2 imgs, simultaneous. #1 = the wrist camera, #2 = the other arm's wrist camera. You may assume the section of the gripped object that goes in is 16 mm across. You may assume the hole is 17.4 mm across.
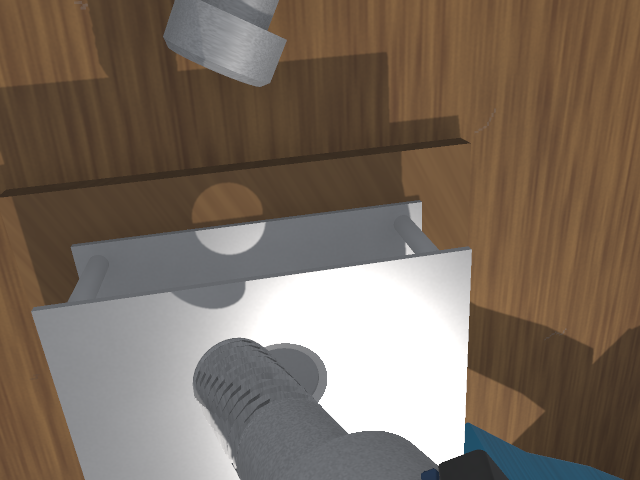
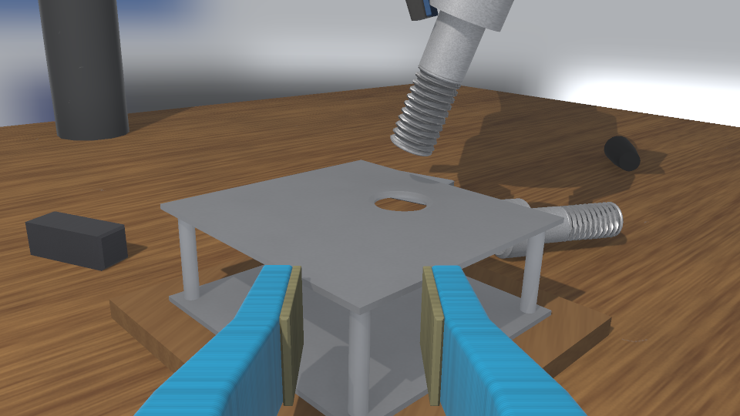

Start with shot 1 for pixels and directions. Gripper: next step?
Tilt the gripped object's tail end 16.6 deg left and 9.9 deg farther from the camera, pivoting on its tip. Move the gripped object 10 mm right and 14 mm farther from the camera. Then slide it straight in.
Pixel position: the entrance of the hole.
[281, 383]
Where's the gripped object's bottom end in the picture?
[232, 375]
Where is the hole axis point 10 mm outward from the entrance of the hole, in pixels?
[286, 412]
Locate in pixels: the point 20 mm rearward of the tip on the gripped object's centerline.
[270, 425]
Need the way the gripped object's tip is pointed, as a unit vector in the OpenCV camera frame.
[-0.43, -0.18, 0.88]
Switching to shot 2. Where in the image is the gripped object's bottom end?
[410, 146]
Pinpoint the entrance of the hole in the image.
[400, 200]
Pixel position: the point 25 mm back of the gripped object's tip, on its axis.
[438, 78]
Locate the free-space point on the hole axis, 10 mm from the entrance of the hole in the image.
[401, 171]
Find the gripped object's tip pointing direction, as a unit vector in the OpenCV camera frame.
[-0.34, 0.85, 0.40]
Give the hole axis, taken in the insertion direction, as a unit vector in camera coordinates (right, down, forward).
[-0.02, 0.95, 0.33]
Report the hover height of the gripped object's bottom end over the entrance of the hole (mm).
14
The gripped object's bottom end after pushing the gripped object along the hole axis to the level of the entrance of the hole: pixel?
[408, 186]
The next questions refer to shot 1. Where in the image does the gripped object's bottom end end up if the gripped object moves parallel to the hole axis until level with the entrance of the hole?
[231, 335]
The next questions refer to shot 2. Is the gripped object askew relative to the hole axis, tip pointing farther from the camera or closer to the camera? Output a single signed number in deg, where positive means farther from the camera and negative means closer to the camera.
4.6
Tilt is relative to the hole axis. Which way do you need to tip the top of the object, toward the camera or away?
away
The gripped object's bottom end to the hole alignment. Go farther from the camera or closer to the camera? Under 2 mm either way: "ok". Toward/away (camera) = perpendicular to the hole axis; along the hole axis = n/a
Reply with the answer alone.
closer
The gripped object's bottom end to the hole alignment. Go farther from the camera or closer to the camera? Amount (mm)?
17 mm closer
